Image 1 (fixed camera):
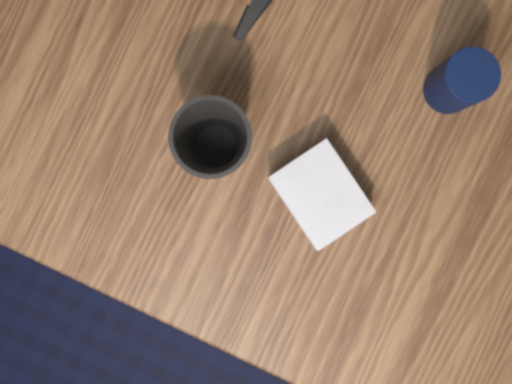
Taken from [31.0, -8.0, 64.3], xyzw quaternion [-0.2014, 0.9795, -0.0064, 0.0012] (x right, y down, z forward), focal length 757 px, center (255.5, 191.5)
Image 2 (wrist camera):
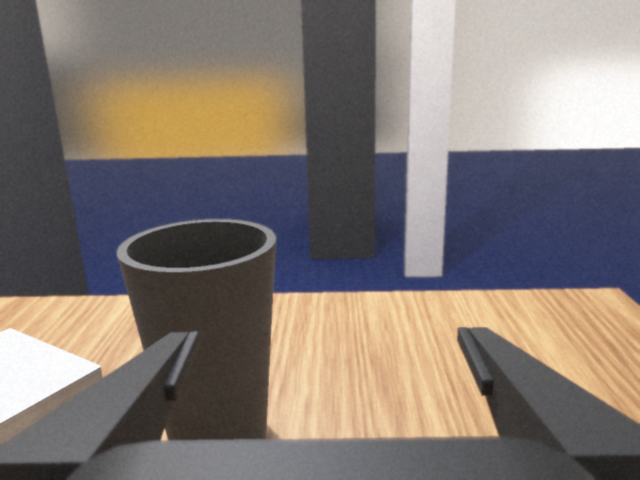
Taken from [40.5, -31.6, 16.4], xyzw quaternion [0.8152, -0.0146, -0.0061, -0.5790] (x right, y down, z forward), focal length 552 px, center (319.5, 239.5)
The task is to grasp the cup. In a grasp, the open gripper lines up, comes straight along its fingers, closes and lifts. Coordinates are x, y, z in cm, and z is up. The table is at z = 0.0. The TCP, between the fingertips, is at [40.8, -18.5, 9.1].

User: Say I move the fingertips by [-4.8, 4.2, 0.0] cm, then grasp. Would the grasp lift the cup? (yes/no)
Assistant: no

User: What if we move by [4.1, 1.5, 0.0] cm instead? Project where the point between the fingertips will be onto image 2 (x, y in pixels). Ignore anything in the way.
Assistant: [464, 305]

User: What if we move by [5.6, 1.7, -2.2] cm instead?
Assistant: [509, 365]
